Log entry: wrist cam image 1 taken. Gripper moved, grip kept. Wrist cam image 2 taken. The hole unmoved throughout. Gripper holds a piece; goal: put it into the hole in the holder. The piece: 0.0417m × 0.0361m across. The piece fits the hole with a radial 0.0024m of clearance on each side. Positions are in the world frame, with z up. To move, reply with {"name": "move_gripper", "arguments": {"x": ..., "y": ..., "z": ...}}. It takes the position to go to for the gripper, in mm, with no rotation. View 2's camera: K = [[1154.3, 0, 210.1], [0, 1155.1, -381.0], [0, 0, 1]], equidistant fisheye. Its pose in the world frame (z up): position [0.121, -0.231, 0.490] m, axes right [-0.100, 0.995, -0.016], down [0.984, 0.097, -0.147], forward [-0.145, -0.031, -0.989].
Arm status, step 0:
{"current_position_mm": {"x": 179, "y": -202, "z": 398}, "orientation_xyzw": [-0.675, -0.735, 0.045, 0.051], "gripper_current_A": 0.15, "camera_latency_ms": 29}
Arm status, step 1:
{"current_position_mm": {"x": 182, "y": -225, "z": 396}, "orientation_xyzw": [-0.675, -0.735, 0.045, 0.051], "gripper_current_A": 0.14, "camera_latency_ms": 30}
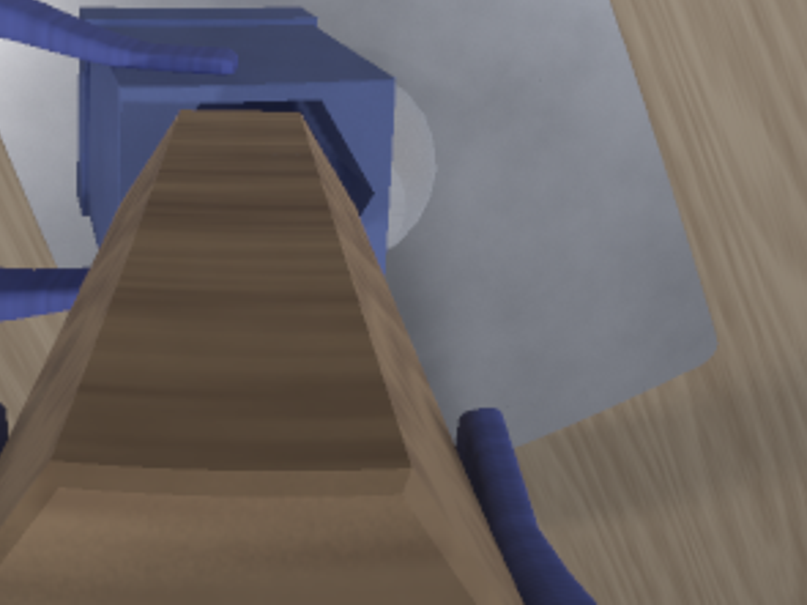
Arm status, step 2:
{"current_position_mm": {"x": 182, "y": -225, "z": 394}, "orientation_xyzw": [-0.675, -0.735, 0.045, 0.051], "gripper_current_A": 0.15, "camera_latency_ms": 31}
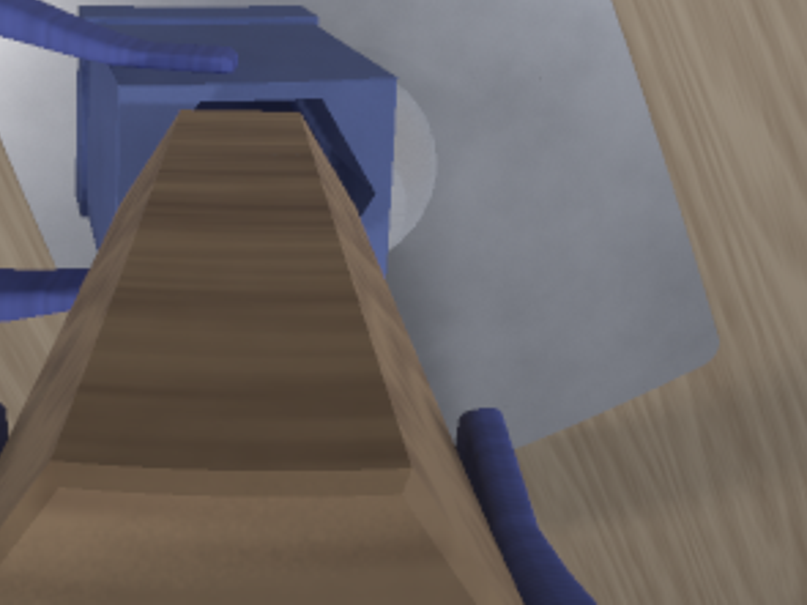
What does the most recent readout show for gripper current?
0.15 A
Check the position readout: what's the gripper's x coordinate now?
182 mm
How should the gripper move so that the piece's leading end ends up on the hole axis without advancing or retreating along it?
{"name": "move_gripper", "arguments": {"x": 185, "y": -218, "z": 393}}
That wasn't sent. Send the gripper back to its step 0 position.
{"name": "move_gripper", "arguments": {"x": 179, "y": -202, "z": 398}}
